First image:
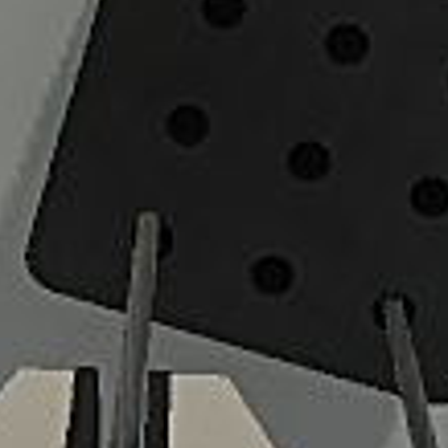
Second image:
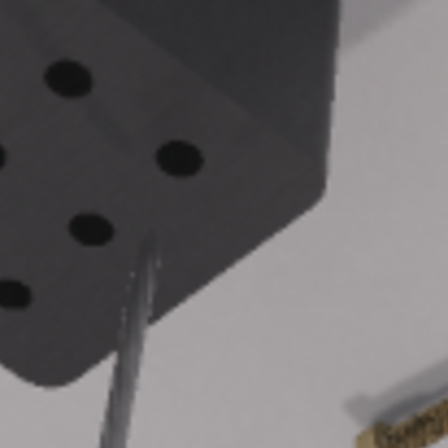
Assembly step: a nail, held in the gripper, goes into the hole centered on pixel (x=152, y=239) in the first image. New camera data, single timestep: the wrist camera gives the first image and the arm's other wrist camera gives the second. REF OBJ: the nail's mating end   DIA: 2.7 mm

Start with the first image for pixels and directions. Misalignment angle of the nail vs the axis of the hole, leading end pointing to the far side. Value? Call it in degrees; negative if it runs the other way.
+0.3

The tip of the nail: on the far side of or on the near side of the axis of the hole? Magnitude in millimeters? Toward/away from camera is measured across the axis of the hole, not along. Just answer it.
5.9 mm to the near side

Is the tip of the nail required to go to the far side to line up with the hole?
Yes

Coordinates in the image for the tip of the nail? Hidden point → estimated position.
x=150, y=212

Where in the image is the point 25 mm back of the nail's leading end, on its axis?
x=141, y=289

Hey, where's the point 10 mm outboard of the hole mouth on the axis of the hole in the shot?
x=149, y=269

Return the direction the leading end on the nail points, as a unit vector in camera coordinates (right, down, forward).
[0.08, -0.13, 0.99]

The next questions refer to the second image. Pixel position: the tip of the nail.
x=152, y=229

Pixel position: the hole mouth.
x=179, y=159

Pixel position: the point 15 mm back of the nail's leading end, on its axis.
x=133, y=329

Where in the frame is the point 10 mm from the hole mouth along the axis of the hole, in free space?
x=168, y=221

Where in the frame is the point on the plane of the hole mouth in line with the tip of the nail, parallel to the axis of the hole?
x=158, y=192

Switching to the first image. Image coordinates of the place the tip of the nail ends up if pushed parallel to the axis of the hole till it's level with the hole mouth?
x=151, y=195
